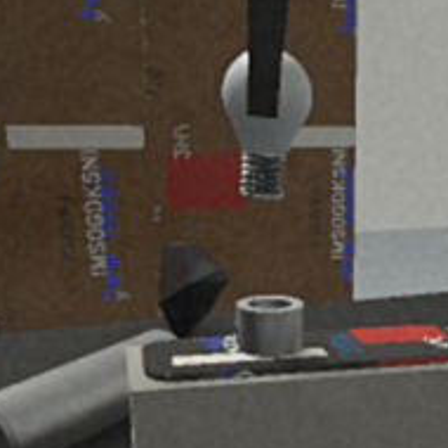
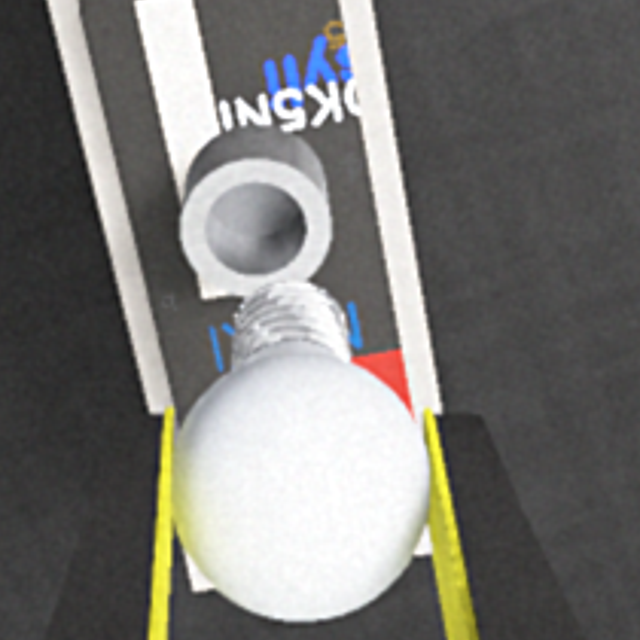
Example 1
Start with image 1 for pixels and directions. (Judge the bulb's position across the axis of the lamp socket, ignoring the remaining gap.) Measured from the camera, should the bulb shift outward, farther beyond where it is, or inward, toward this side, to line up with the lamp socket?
Inward
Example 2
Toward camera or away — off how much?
3.3 mm away from the camera.
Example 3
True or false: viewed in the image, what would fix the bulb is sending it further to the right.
True
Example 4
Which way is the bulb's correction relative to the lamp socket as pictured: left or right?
Right
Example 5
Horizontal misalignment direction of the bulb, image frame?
left
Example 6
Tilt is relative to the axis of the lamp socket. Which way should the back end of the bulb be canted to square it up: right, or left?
It should be canted left.
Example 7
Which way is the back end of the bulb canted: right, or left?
It's canted right.
